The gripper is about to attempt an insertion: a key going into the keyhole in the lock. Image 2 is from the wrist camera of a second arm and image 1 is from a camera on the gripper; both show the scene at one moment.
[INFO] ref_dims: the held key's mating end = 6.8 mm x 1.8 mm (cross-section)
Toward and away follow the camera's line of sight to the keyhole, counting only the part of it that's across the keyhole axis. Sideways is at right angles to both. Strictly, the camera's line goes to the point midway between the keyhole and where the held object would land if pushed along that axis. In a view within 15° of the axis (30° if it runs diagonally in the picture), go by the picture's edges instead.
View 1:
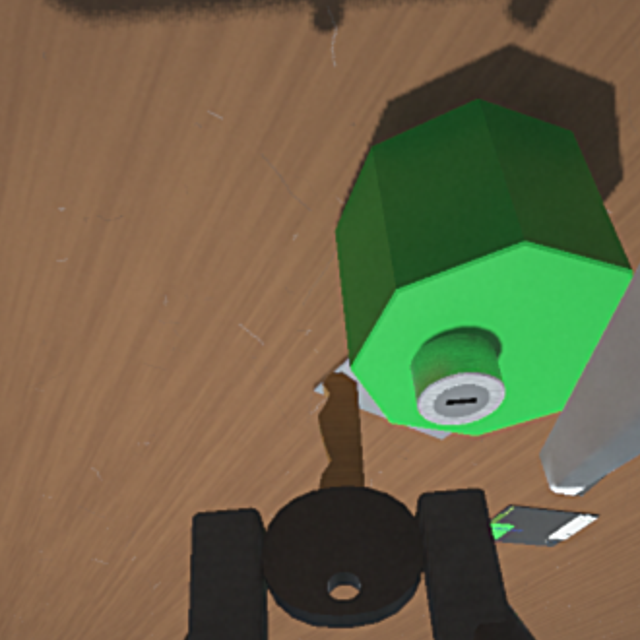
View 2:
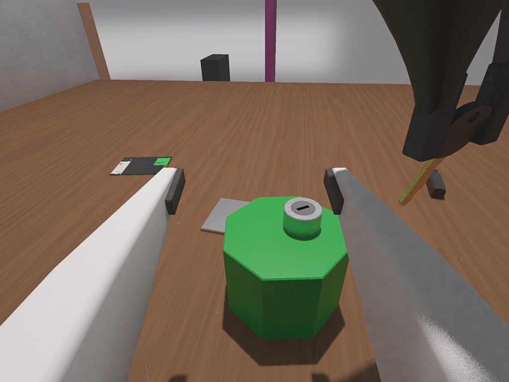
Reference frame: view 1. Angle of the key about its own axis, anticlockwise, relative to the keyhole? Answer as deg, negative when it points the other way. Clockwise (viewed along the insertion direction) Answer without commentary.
0
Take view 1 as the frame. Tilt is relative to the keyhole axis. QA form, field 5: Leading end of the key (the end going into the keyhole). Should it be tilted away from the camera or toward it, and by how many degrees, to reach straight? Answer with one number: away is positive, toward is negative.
-15°
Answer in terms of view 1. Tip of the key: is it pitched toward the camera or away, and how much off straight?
Away, 15°
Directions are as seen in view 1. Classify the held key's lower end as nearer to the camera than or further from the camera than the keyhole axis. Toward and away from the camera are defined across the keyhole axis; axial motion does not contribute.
Nearer
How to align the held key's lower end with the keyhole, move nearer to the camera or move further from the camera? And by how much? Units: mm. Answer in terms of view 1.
Further, 36 mm
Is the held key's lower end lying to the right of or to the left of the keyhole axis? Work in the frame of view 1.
Left
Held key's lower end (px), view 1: (337, 376)
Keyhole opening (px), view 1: (461, 401)
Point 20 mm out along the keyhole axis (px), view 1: (478, 479)
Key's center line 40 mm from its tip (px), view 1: (343, 571)
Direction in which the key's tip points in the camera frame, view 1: [-0.03, -0.69, 0.72]
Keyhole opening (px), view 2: (303, 207)
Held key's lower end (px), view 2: (402, 204)
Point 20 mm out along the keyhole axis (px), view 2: (306, 174)
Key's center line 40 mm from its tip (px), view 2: (463, 123)
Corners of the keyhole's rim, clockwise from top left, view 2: (296, 208), (307, 205), (310, 207), (298, 210)
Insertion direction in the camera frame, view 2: [0.02, 0.84, 0.55]
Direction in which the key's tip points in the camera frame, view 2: [-0.12, 0.69, 0.71]
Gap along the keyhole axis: 15 mm
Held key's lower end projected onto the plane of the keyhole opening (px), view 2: (393, 231)
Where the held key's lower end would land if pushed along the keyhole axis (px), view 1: (330, 309)
